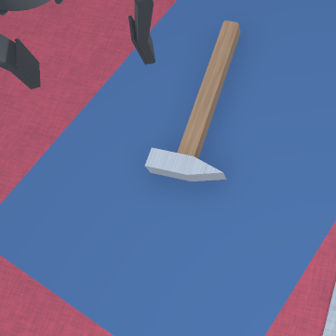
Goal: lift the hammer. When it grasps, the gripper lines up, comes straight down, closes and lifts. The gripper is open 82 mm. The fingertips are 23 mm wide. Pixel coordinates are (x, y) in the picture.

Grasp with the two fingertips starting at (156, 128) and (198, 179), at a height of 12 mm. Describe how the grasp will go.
A finger hits the hammer on the way in.
